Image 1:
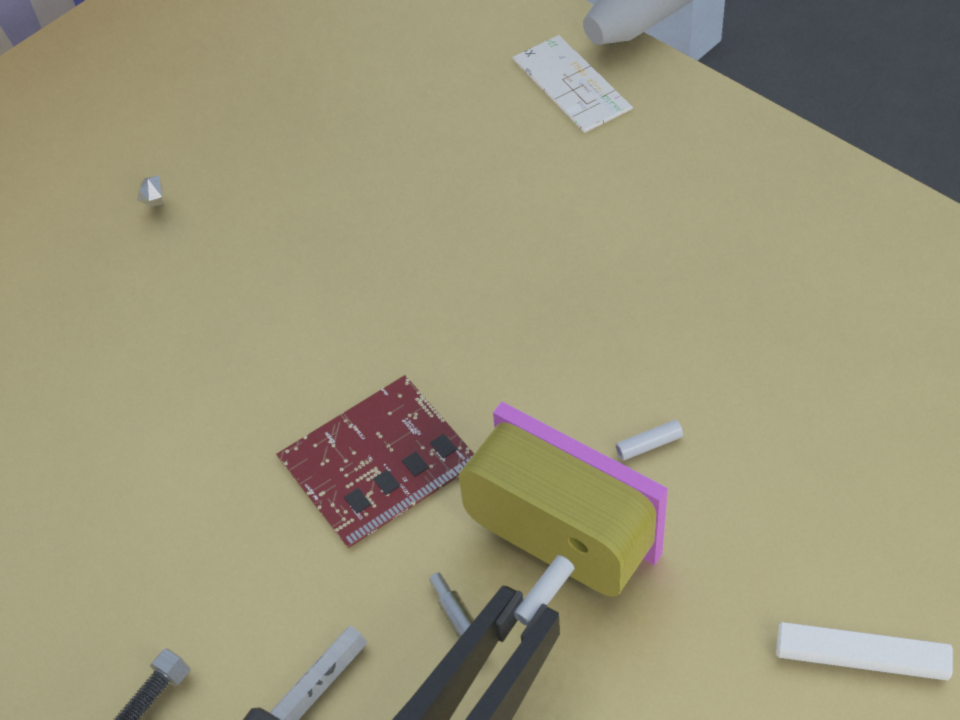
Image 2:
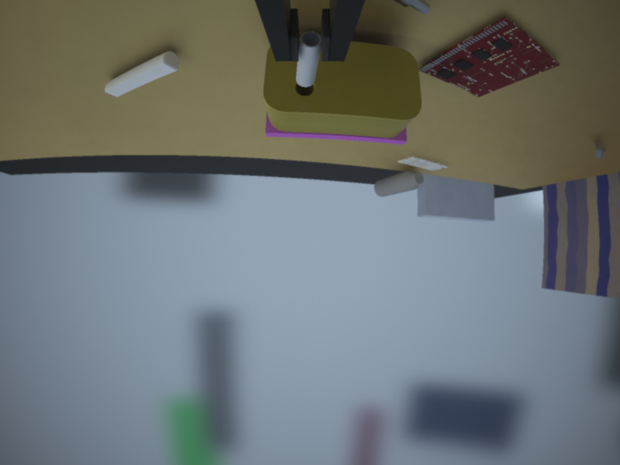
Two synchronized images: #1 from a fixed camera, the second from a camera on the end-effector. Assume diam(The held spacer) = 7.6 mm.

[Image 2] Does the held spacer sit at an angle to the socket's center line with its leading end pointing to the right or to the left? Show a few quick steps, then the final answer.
Leading end at (305, 79)
20 mm back along its center line: (309, 50)
If it were straight, that would be at (306, 52)
The difference has a component of 2.6 px to the right
At about 2.88 px/mm, that's 2.6 / 2.88 = 0.9 mm
Its rear end leans asin(0.9 / 20) = 3° that way, so its leading end points to the left
Final answer: Left
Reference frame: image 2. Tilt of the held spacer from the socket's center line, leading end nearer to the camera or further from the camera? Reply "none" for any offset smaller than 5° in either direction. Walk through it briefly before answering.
If it were straight, the held spacer would be seen about 30° from end-on
It's seen about 32° from end-on
Its rear end leans 32 - 30 = 2° further from the camera, so its leading end points nearer to the camera
Final answer: none
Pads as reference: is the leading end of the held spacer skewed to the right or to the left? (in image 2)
Left
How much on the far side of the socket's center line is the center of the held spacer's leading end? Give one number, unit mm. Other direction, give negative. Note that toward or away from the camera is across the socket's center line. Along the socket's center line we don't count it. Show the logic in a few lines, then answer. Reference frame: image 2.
Image 2: leading end at (305, 79), socket at (304, 87)
Image 1: leading end at (565, 562), socket at (578, 545)
Let g be the gap along the axis, d the offset away from image 2's camera, and s the offset to the right in image 2
s ≈ 0.0 mm
In image 2 it looks 3.4 mm out along the axis: 0.47 g + 0.88 d = 3.4
In image 1 it looks 7.5 mm out along the axis: 0.91 g + 0.39 d + 0.11 s = 7.5
Solving: g = 8.5 mm, d = -0.7 mm
Final answer: -0.7
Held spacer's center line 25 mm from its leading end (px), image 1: (524, 615)
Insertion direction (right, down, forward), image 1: [0.56, -0.69, 0.46]
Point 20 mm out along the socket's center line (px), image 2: (306, 63)
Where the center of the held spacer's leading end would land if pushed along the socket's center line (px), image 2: (304, 88)
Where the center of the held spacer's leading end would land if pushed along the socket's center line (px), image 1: (578, 545)
